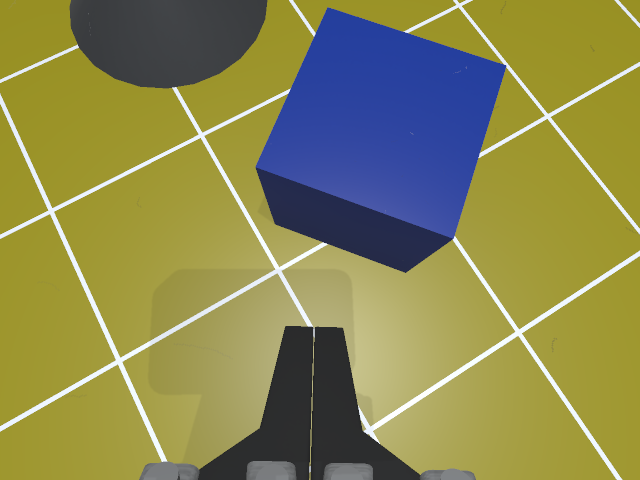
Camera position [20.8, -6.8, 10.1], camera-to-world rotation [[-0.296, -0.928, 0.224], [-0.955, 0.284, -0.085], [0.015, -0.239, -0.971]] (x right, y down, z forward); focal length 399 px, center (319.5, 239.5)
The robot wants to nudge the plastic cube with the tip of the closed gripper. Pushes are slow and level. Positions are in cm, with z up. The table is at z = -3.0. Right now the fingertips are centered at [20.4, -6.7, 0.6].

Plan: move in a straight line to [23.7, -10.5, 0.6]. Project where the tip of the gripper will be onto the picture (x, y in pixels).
[416, 183]

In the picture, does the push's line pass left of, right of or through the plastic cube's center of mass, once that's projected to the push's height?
Right of it

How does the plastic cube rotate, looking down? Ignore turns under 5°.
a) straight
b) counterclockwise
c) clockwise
b
